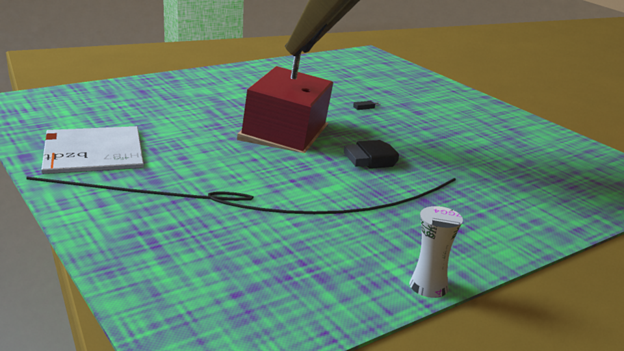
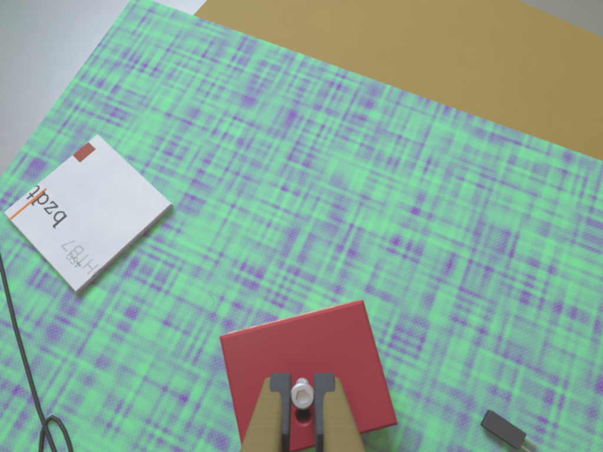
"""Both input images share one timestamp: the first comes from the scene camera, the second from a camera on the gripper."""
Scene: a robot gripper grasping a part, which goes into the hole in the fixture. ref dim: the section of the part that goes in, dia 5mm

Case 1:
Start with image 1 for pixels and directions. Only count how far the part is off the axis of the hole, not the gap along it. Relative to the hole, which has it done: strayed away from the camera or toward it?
away
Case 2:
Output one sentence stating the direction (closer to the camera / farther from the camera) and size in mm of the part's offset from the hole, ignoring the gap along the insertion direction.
The part is 5.4 mm farther from the camera.
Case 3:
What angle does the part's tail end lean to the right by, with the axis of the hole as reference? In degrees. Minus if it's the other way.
0
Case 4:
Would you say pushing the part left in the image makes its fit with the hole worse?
Yes
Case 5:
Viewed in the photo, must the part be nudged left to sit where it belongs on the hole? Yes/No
No
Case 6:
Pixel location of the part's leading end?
(293, 78)
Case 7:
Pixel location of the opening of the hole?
(306, 90)
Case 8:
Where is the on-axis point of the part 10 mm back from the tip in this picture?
(295, 66)
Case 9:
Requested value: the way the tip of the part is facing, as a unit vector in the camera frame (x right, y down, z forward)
[-0.17, 0.87, 0.47]
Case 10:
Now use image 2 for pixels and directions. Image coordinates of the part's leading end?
(302, 384)
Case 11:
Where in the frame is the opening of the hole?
(303, 416)
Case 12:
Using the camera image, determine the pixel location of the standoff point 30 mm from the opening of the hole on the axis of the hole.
(303, 432)
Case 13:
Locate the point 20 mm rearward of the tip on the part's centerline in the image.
(302, 390)
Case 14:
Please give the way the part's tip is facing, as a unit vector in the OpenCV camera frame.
[0.00, 0.24, 0.97]
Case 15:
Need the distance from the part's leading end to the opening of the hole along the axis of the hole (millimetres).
5.6
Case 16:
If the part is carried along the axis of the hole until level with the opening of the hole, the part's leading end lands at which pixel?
(302, 383)
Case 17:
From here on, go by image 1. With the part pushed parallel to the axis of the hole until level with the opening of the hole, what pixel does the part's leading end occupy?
(292, 85)
